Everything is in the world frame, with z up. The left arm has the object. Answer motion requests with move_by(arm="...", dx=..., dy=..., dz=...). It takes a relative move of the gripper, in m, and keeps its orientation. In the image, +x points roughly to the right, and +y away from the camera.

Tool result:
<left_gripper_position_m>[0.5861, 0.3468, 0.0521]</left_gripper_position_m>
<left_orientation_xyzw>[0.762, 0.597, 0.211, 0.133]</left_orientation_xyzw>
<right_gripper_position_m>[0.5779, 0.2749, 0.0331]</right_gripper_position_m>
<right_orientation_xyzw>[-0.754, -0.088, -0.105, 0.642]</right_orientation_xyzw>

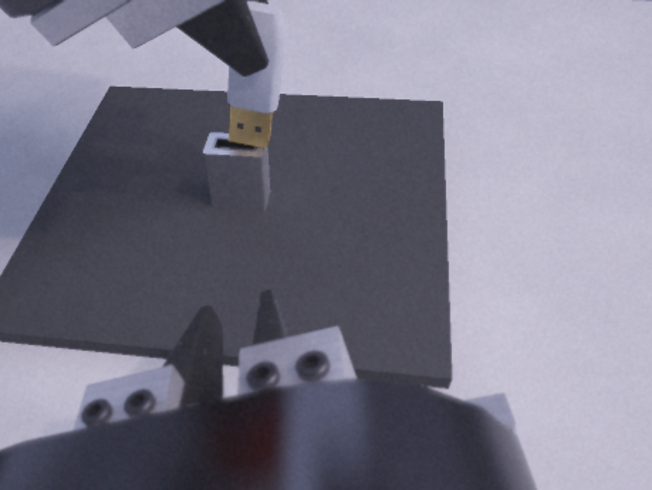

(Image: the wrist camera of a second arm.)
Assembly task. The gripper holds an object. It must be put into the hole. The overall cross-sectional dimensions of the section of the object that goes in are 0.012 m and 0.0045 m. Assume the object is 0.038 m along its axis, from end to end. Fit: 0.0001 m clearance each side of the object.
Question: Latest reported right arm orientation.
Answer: [-0.754, -0.088, -0.105, 0.642]
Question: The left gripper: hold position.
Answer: move_by(arm="left", dx=0.0000, dy=0.0000, dz=0.0000)
